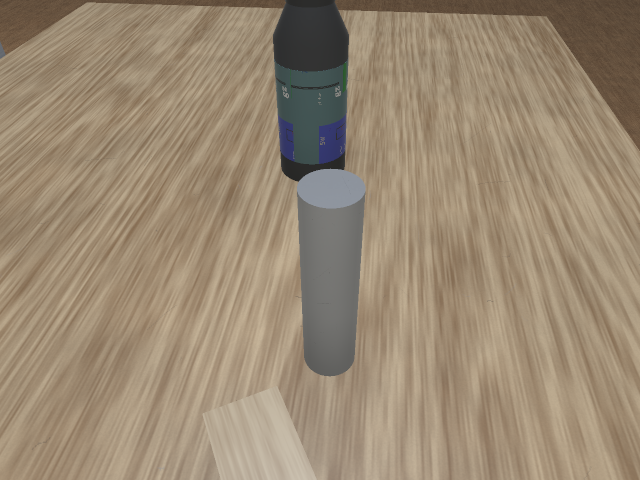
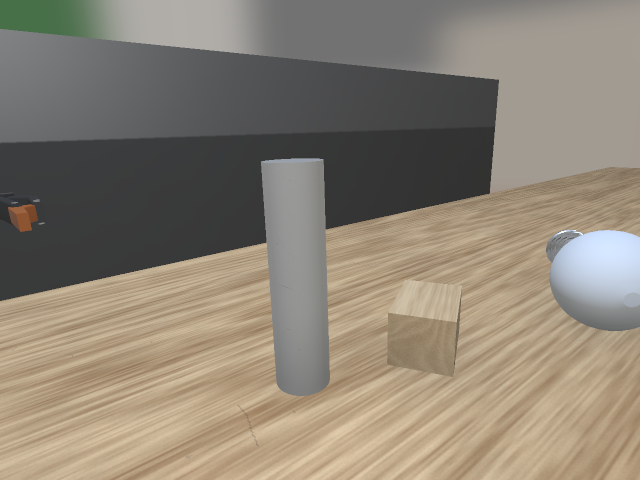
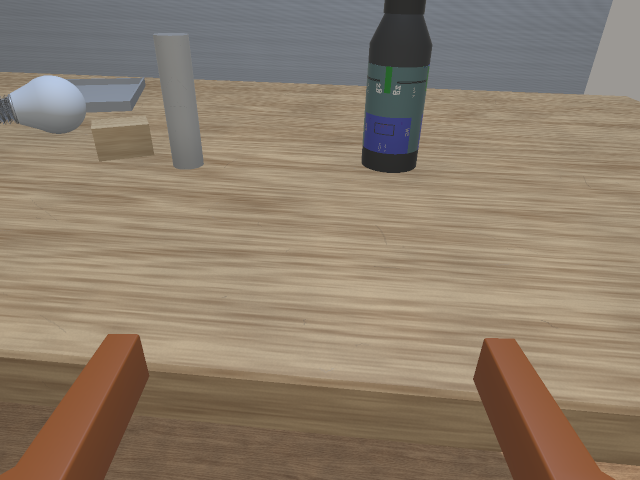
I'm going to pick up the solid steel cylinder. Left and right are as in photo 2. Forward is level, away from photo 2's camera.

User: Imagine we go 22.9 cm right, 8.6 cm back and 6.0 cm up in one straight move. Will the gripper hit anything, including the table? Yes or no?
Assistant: No
